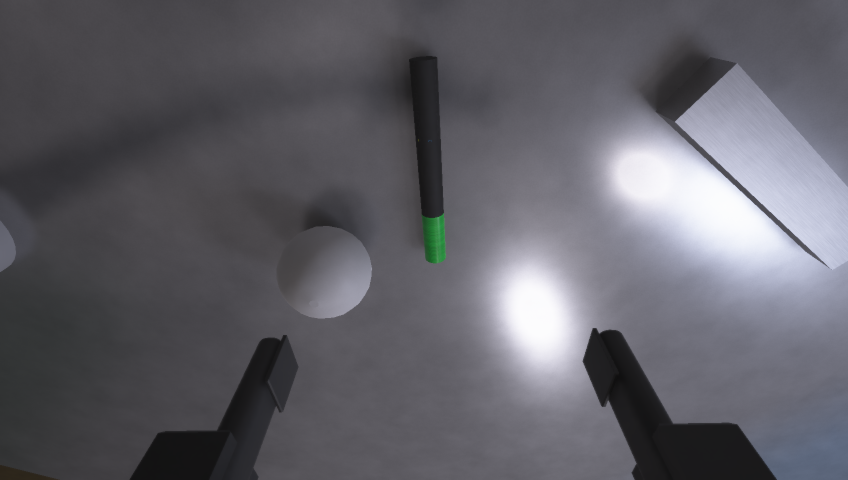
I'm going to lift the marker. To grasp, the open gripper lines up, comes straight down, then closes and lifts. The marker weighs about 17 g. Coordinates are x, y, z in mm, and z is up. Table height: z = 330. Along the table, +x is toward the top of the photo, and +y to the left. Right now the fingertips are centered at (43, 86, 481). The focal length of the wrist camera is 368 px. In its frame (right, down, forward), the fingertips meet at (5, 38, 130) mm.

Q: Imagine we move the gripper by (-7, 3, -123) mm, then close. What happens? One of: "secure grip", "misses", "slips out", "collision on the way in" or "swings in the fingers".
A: misses

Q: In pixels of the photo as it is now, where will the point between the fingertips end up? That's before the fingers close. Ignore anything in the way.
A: (429, 201)

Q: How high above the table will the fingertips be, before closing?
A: 28 mm

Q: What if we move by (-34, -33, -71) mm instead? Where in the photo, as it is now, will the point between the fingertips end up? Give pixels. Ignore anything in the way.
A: (493, 288)

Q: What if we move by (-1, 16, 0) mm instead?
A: (393, 349)

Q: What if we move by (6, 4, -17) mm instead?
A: (427, 301)

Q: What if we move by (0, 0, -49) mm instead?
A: (435, 263)
